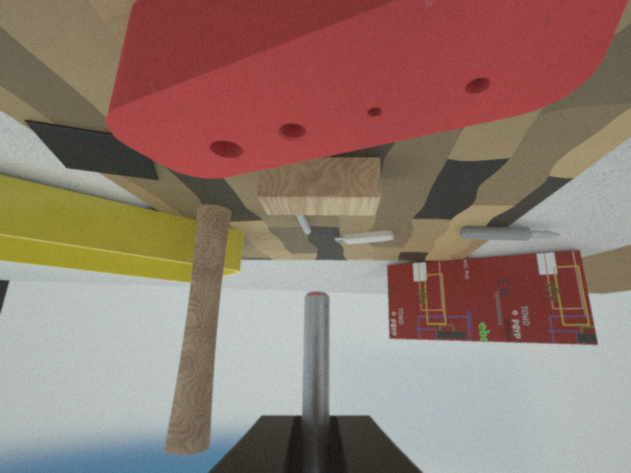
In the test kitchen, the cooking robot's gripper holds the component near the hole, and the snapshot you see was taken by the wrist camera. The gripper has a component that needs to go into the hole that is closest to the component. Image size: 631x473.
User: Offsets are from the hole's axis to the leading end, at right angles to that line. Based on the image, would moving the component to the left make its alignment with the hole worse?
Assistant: No

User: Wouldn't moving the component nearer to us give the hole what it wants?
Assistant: No
